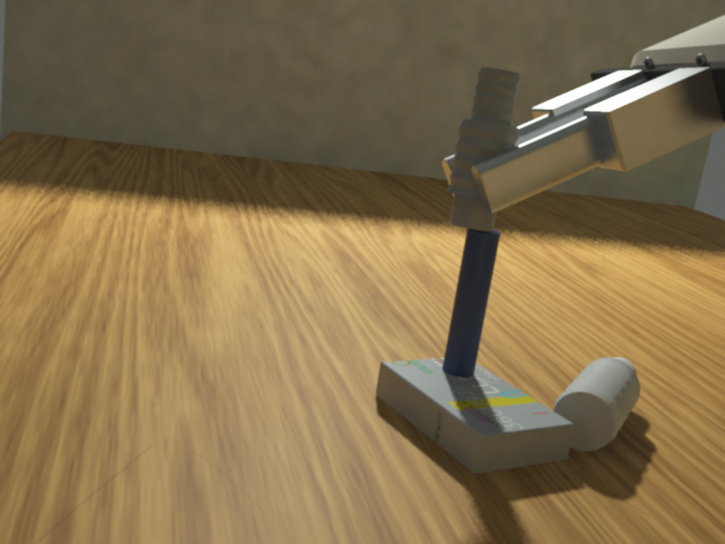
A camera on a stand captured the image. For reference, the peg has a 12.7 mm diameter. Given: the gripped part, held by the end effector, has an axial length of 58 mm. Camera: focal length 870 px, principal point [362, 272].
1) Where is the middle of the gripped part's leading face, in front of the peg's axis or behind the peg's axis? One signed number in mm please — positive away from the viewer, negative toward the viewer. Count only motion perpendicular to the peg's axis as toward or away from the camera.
-2.6
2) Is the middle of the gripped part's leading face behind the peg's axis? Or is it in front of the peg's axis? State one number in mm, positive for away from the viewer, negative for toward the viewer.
-2.6
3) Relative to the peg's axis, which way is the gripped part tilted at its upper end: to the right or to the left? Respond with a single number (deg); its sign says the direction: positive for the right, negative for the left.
0
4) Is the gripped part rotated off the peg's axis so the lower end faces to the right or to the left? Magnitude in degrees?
0°
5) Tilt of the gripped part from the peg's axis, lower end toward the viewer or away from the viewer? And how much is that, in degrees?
5° toward
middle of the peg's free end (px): [483, 230]
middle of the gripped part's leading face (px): [470, 227]
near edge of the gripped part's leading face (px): [470, 228]
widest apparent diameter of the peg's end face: 34 px
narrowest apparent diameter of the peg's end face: 6 px
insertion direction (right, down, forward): [-0.14, 0.96, 0.25]
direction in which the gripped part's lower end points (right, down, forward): [-0.16, 0.97, 0.16]
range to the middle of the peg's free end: 33.4 cm
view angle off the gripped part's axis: 85°
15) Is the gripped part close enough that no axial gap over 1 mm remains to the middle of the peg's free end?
yes
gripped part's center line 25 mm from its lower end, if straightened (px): [482, 161]
